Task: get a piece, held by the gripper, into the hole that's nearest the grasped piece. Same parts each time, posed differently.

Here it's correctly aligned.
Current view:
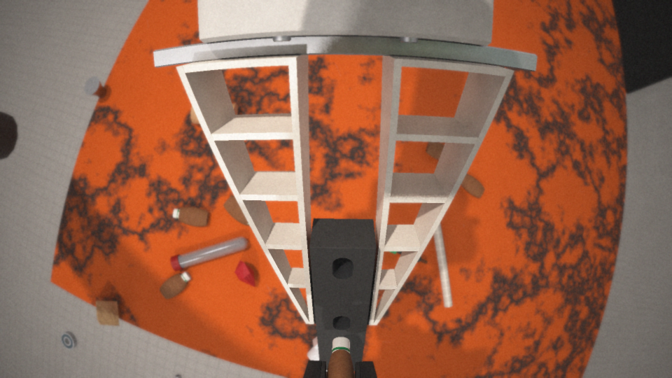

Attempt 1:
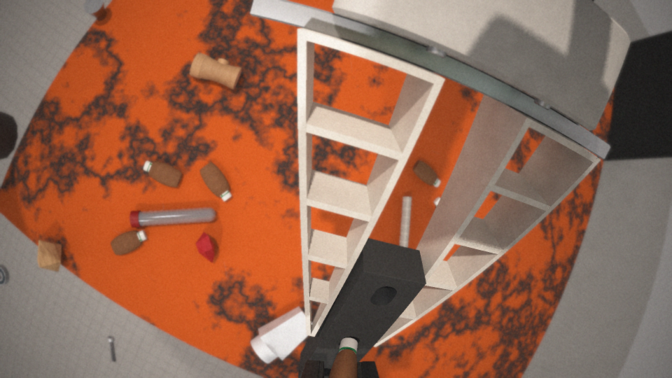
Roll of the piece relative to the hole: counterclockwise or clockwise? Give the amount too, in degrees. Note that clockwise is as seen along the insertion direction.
counterclockwise, 12 degrees
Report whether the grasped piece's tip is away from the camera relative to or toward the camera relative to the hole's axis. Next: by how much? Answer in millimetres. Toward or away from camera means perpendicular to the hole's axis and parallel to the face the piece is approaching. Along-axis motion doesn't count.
0.0 mm
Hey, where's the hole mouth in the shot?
(349, 342)

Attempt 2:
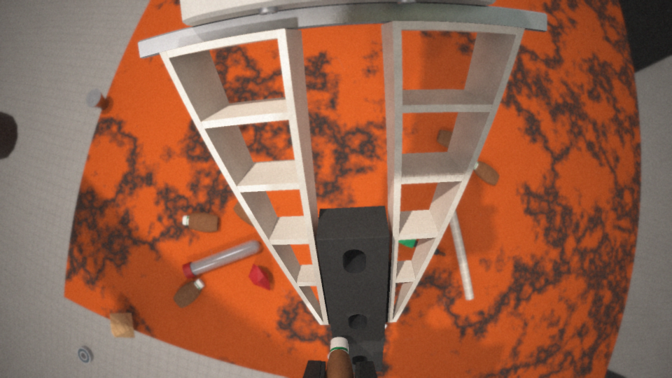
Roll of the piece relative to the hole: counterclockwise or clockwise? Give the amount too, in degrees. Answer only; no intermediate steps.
counterclockwise, 1 degree
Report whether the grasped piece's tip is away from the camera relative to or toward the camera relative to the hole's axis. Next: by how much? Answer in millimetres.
away, 9.7 mm
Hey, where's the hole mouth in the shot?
(357, 322)

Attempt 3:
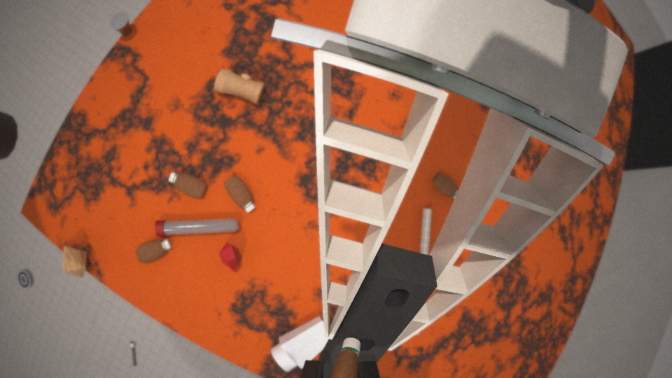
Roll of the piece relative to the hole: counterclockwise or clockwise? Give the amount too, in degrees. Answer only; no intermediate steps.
counterclockwise, 15 degrees
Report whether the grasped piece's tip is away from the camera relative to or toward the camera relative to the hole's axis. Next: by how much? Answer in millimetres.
toward, 6.0 mm
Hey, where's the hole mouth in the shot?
(364, 345)

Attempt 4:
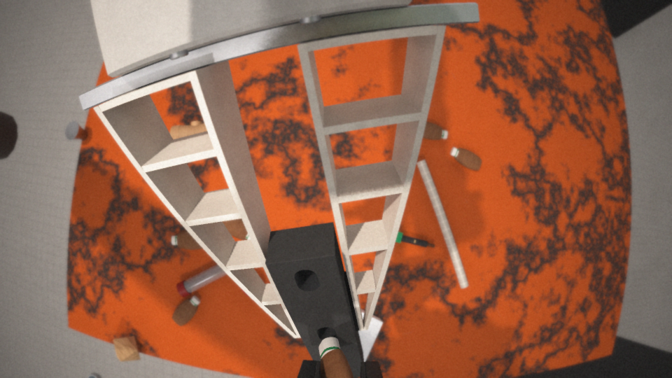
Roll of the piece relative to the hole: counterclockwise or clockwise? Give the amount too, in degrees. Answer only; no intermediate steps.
clockwise, 29 degrees
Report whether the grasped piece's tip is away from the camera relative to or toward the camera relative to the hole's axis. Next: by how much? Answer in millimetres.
away, 4.1 mm
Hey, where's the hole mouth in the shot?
(327, 334)

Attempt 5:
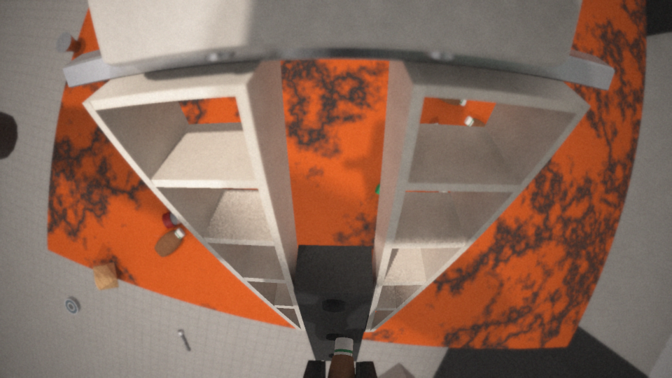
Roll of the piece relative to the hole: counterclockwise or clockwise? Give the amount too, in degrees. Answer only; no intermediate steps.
0 degrees
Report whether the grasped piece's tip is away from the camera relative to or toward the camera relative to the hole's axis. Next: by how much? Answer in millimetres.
0.0 mm
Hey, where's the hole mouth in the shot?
(335, 337)

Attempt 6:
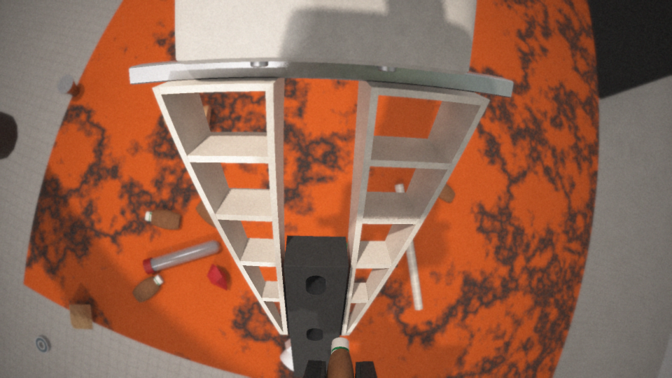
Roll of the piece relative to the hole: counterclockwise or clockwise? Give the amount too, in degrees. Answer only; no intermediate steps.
clockwise, 1 degree
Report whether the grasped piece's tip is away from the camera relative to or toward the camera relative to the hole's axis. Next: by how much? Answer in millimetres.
toward, 5.9 mm
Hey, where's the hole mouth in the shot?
(314, 334)

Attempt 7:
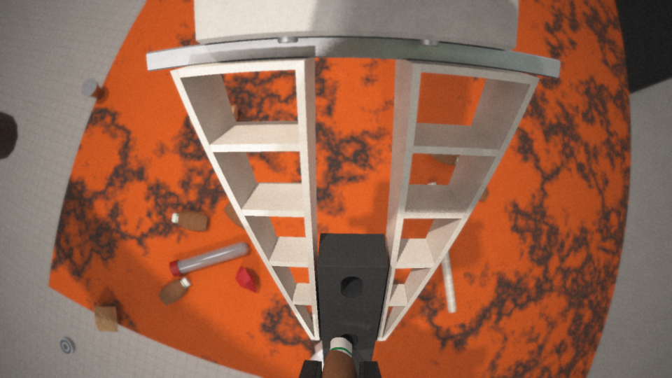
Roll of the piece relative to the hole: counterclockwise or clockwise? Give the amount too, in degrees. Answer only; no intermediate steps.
counterclockwise, 31 degrees
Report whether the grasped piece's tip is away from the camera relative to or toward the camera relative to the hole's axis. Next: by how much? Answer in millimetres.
away, 0.7 mm
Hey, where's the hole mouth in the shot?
(348, 340)
